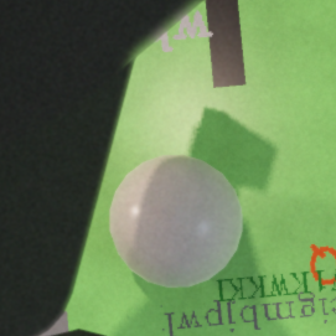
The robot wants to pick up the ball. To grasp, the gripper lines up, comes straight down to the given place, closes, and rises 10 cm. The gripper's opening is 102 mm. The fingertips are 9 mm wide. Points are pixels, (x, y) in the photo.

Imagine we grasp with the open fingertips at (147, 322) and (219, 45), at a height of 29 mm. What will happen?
It's held firmly, and lifts cleanly.
